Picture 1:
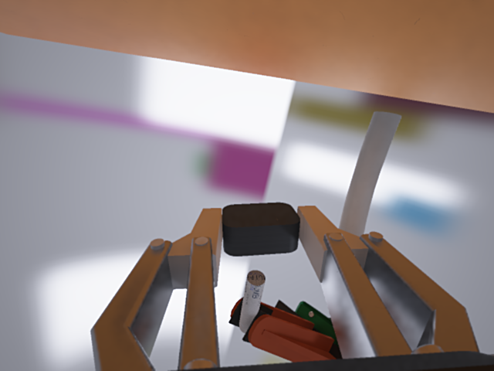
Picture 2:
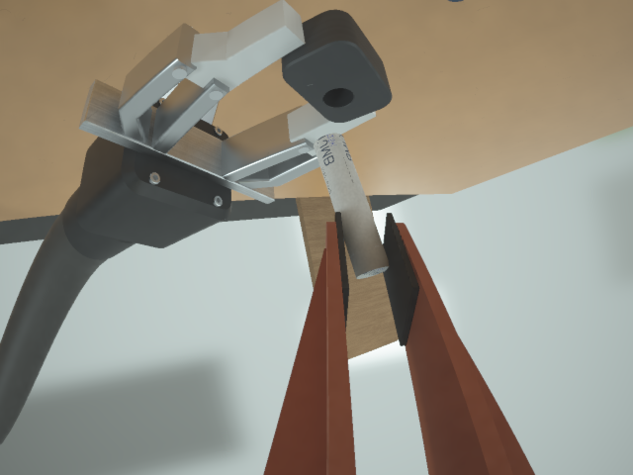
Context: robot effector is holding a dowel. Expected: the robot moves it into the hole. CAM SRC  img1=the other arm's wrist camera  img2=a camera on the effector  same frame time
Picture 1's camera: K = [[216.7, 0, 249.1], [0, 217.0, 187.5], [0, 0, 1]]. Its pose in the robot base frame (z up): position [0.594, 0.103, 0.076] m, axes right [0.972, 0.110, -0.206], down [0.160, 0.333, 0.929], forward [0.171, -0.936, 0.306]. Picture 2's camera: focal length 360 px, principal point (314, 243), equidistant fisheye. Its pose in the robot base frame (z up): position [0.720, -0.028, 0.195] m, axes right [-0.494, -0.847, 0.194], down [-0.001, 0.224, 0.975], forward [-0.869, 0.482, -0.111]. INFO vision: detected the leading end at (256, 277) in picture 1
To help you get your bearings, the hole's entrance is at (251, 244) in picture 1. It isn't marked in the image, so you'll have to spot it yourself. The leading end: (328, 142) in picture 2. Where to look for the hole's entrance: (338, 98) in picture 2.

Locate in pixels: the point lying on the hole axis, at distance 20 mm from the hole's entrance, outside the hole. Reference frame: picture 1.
(251, 276)
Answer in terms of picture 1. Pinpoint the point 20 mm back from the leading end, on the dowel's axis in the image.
(251, 301)
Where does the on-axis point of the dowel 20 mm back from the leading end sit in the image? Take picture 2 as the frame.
(348, 198)
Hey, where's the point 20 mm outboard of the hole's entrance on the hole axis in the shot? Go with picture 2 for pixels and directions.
(346, 148)
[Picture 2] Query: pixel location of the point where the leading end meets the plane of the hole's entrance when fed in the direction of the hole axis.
(323, 101)
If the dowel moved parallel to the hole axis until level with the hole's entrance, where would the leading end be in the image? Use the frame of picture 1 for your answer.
(256, 250)
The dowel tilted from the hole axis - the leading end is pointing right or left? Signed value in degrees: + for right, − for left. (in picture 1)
7
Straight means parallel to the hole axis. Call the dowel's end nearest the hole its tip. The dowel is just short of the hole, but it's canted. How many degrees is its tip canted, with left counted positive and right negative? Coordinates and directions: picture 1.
-7°
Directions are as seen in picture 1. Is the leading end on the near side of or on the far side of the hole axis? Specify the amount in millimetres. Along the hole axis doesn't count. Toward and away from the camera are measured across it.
4.6 mm to the near side
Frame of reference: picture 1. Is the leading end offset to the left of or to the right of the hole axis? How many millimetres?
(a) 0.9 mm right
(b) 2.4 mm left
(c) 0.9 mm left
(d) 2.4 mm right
d
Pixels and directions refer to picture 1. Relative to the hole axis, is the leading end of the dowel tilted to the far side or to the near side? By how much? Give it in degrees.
8° to the near side
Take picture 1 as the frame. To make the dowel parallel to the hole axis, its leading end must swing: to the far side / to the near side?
Far side
